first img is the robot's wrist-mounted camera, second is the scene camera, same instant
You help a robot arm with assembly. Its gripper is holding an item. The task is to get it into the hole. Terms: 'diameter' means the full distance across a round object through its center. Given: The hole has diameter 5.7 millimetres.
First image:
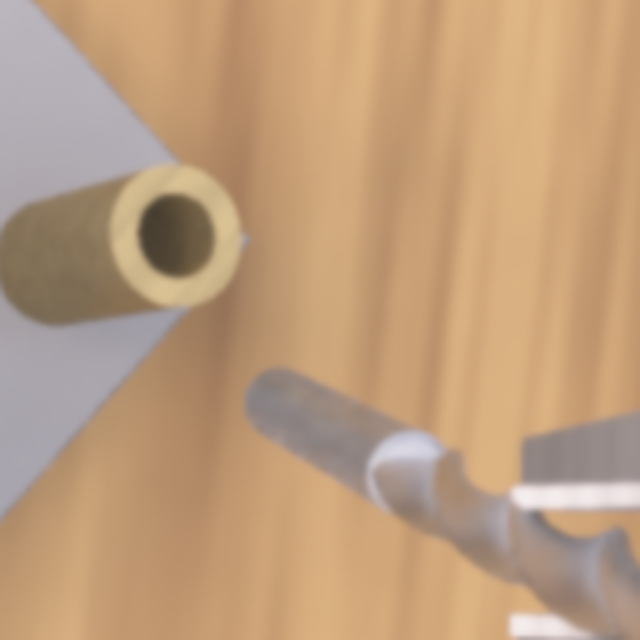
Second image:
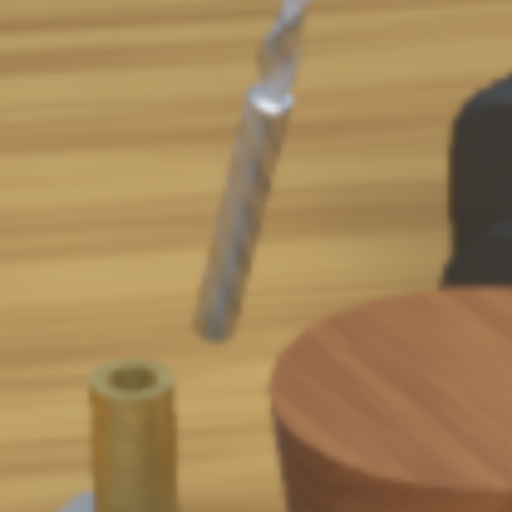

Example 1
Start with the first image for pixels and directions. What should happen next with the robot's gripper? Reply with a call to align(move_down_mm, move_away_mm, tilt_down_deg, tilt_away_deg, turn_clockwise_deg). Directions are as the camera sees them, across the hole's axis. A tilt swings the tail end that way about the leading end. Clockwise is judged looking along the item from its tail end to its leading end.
align(-11.8, -5.2, -7, 15, 0)
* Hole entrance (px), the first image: [176, 235]
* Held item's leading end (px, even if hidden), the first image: [278, 402]
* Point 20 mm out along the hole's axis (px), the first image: [318, 204]
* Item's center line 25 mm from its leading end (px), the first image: [375, 456]
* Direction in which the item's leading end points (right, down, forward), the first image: [-0.27, -0.21, 0.94]
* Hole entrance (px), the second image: [131, 378]
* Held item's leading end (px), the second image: [212, 332]
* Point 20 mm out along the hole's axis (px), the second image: [126, 211]
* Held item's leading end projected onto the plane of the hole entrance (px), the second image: [212, 337]
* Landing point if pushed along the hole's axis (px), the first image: [273, 402]
